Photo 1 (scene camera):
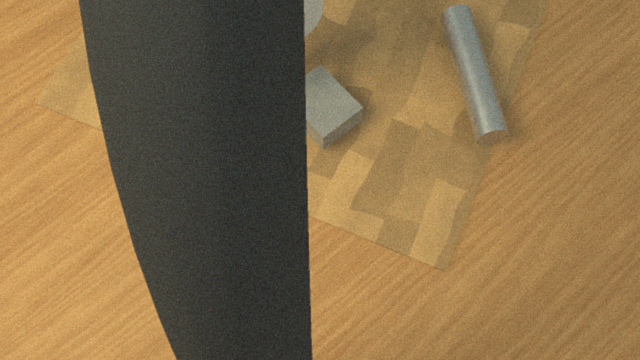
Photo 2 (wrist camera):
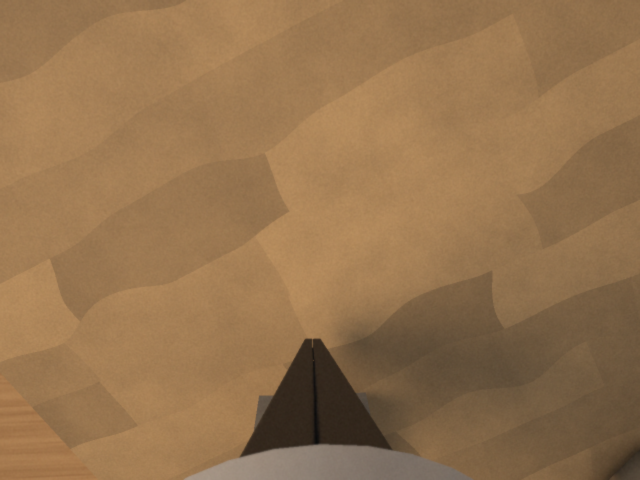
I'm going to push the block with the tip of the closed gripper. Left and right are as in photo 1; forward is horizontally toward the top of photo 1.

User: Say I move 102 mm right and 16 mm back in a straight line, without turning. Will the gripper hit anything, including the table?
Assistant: Yes
